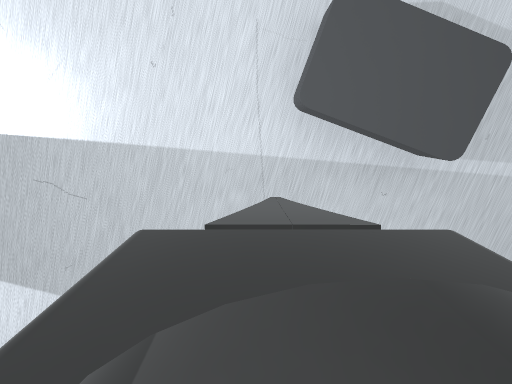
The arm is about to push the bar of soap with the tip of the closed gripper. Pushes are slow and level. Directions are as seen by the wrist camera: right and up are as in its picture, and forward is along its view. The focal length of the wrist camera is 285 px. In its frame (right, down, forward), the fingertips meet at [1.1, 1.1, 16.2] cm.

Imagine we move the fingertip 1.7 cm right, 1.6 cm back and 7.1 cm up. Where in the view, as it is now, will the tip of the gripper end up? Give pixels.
[310, 76]

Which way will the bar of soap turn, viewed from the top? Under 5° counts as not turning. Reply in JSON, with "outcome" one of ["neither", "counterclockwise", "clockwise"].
{"outcome": "clockwise"}
